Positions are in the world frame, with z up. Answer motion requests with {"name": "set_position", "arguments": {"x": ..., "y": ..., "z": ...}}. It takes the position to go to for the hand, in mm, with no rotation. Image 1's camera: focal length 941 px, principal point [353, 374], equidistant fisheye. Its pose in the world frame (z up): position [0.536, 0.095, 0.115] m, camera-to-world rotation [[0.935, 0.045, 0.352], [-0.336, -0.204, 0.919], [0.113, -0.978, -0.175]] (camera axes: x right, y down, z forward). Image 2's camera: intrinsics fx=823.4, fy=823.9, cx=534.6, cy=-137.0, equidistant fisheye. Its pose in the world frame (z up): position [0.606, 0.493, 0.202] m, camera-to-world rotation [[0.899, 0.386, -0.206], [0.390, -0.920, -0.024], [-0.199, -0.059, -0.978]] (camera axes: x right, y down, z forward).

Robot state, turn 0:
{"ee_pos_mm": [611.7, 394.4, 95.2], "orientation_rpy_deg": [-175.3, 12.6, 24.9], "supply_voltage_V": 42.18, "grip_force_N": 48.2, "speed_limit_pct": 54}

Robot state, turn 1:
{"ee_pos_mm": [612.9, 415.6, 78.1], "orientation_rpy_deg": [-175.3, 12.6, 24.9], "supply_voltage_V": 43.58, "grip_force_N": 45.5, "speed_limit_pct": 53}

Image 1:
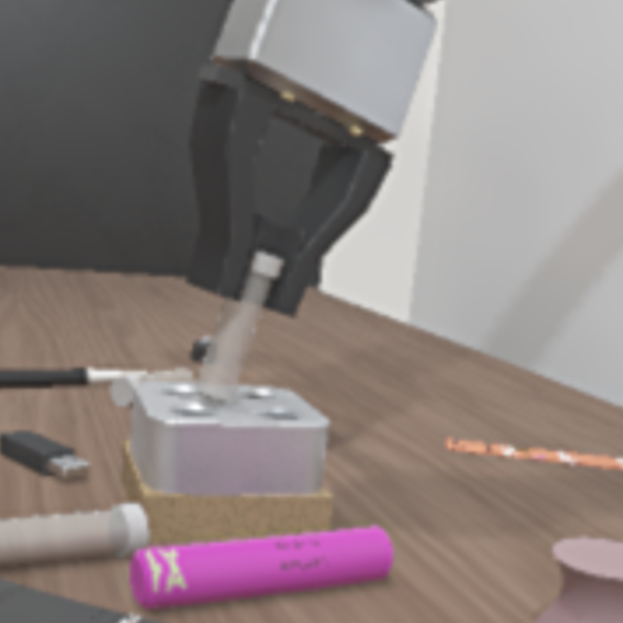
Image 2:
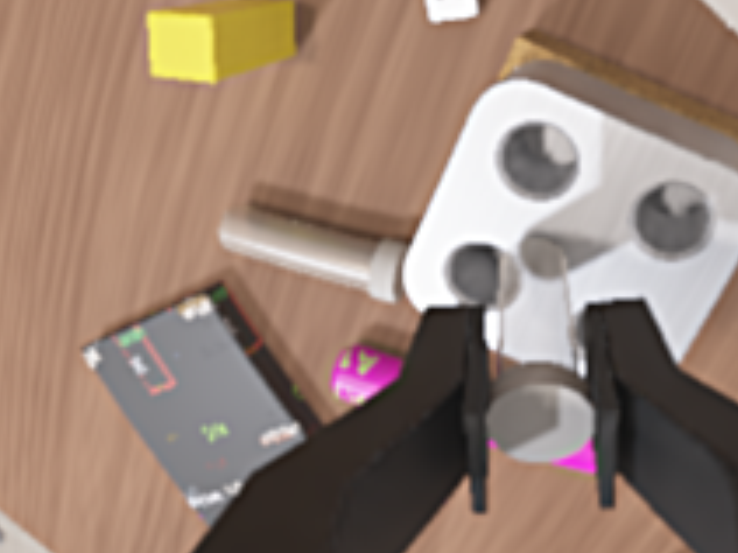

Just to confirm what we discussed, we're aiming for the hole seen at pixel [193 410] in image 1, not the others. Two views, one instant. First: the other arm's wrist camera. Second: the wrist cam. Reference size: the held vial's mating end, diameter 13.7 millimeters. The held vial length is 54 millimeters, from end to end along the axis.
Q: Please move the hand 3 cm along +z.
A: {"name": "set_position", "arguments": {"x": 612.9, "y": 415.6, "z": 108.1}}
